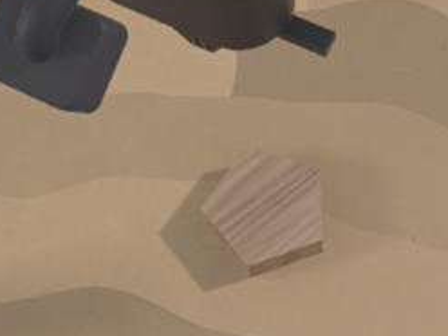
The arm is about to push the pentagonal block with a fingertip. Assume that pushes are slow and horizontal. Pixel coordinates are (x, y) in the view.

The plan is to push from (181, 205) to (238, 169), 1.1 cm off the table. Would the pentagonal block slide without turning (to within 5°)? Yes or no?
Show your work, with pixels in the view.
In the view, it goes mostly right.
The center of mass is at (268, 211).
The push's line passes above the center of mass.
Pushing right, above the center of mass, turns it clockwise.
Answer: No
